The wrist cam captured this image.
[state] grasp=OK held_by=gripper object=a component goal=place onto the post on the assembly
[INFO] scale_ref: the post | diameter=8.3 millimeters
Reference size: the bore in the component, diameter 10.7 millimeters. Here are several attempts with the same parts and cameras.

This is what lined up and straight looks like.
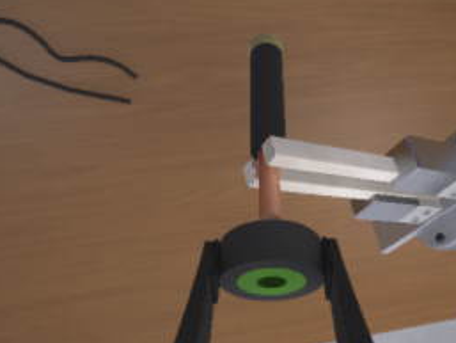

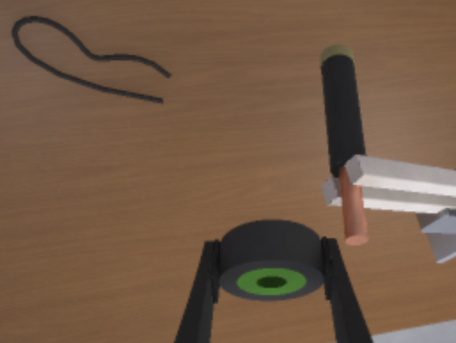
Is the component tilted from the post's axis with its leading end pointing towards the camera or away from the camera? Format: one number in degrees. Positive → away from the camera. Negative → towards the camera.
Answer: 1
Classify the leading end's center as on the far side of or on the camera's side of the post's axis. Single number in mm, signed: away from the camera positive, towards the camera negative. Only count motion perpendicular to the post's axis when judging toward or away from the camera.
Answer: -4
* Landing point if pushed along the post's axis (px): (270, 240)

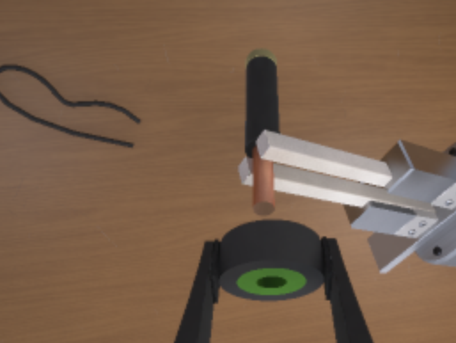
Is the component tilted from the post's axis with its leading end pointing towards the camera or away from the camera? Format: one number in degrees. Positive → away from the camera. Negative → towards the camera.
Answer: -8
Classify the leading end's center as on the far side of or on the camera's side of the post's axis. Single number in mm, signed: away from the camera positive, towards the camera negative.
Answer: 4
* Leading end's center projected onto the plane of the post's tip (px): (269, 215)

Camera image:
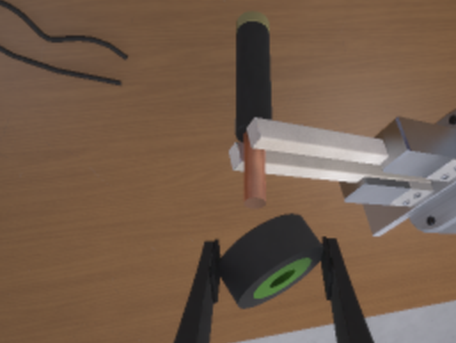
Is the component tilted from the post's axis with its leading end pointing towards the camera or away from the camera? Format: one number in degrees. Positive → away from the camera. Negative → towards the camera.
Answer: -3
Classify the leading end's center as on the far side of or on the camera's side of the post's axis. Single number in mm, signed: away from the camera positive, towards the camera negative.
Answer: 5
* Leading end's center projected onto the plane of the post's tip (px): (259, 209)

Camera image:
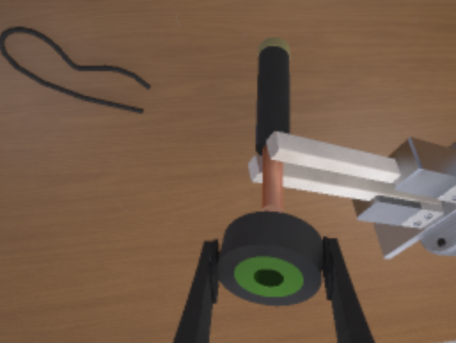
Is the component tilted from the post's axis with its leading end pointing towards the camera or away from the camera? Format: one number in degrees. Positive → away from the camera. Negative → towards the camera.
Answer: 9
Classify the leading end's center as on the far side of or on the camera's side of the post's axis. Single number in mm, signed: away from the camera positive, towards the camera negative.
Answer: -1
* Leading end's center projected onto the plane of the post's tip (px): (273, 209)

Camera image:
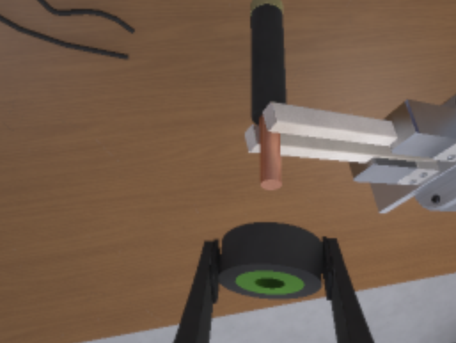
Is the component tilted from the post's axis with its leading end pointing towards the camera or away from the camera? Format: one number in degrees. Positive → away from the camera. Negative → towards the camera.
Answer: 2
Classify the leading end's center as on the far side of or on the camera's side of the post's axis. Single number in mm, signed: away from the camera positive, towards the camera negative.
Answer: -2
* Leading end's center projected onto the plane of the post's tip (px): (271, 182)
